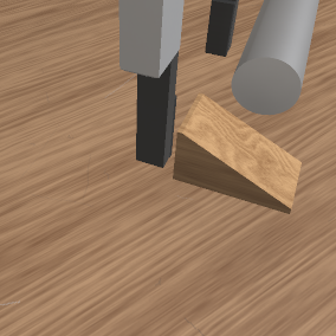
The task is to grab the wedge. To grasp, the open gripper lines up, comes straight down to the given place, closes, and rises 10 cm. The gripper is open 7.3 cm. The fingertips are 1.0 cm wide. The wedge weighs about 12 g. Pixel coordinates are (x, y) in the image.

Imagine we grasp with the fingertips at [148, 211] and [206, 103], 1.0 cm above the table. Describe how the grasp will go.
It's held firmly, and lifts cleanly.
